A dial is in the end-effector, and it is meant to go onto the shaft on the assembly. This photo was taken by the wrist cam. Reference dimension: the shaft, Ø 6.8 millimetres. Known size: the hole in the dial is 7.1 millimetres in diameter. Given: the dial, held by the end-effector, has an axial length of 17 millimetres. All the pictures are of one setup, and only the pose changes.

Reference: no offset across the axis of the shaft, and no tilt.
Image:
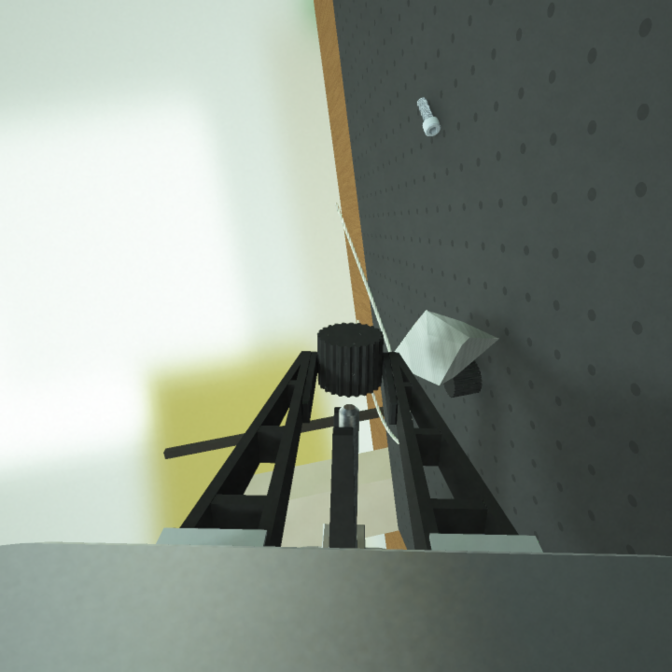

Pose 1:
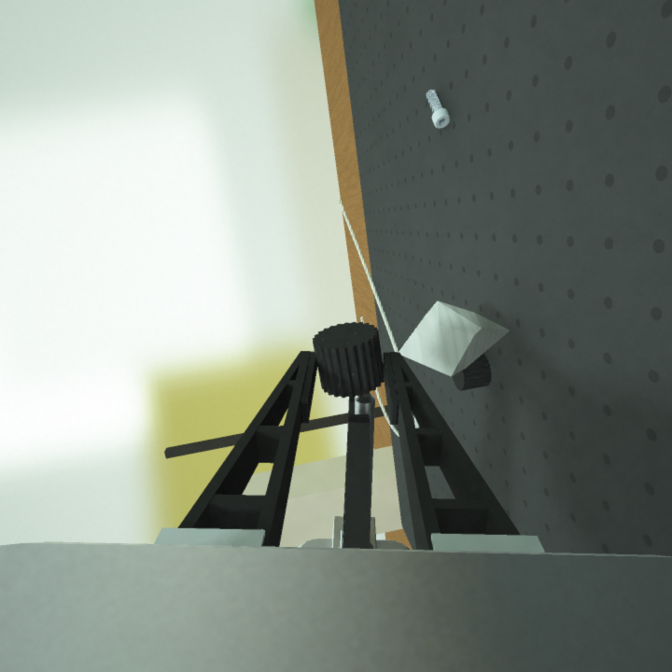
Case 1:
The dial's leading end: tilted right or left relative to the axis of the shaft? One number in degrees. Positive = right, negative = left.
+9.1

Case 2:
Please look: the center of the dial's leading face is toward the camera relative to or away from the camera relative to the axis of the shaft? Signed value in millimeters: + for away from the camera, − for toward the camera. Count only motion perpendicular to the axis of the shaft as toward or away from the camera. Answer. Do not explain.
-0.8

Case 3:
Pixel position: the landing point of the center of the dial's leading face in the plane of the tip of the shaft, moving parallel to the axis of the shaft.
[352, 395]

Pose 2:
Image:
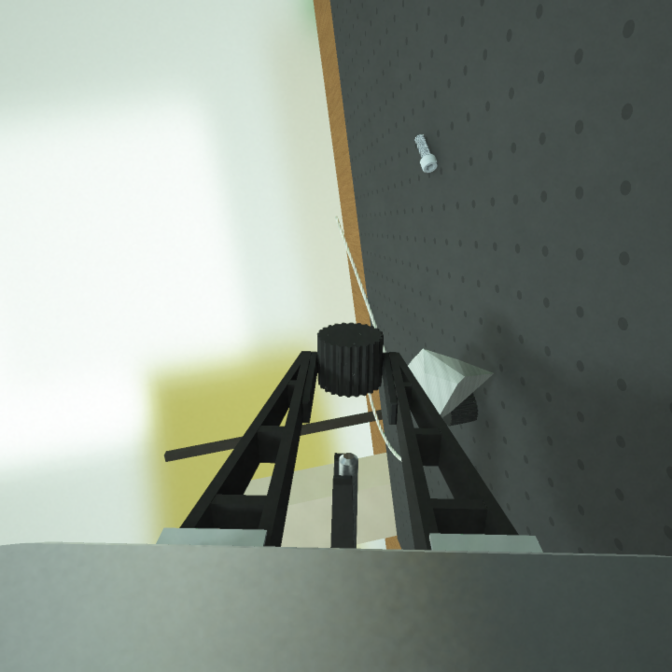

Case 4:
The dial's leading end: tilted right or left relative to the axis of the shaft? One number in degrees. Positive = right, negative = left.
0.0

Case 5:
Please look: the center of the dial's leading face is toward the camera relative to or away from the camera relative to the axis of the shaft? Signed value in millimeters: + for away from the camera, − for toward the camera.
0.0

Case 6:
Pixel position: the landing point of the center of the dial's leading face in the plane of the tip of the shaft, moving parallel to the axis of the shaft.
[348, 455]

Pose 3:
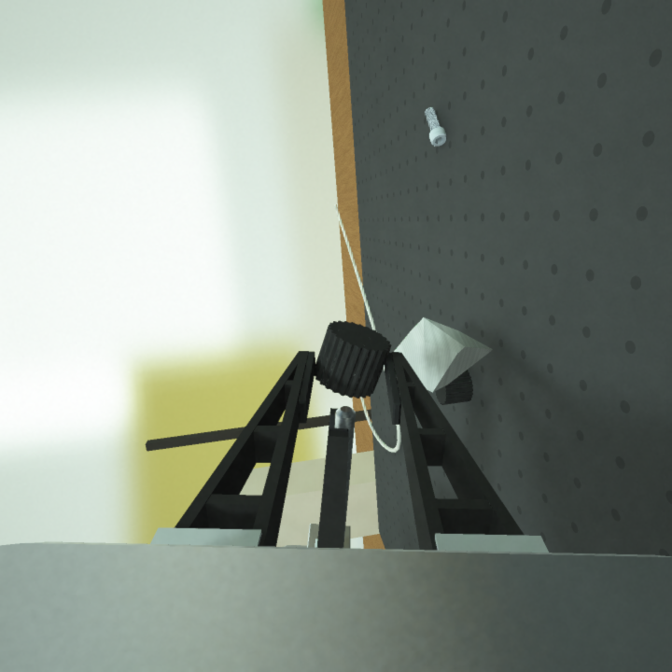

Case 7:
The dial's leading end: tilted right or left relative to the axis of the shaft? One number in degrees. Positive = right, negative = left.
-14.0

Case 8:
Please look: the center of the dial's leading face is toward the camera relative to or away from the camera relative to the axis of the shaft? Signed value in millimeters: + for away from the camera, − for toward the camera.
-1.6

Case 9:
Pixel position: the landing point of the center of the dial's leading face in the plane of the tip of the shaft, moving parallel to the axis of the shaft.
[341, 411]
